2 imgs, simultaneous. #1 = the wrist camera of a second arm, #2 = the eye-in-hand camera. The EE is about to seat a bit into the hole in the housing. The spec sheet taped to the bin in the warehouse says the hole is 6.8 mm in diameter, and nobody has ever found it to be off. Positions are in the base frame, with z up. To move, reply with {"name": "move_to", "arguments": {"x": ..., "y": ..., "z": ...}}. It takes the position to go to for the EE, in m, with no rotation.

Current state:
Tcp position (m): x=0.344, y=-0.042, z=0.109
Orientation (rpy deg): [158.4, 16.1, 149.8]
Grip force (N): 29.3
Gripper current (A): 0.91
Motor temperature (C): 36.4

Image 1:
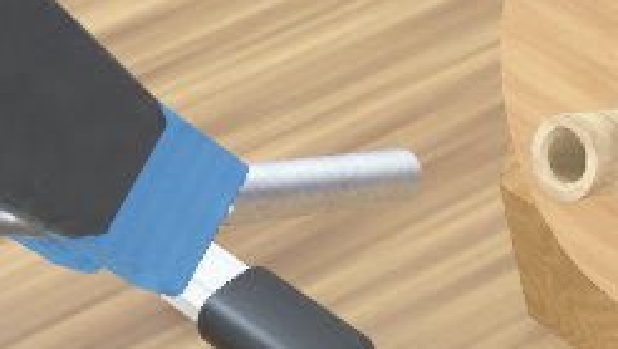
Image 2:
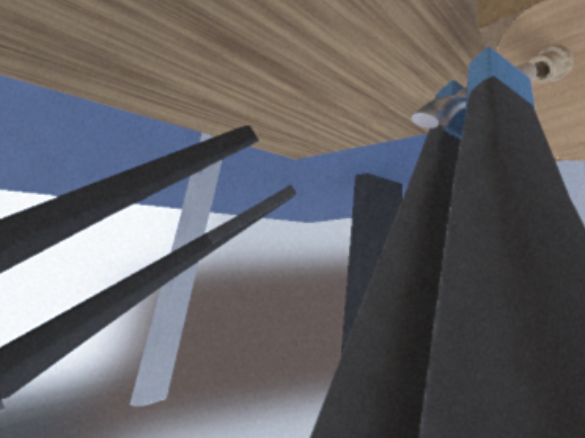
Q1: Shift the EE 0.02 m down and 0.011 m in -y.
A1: {"name": "move_to", "arguments": {"x": 0.344, "y": -0.053, "z": 0.089}}
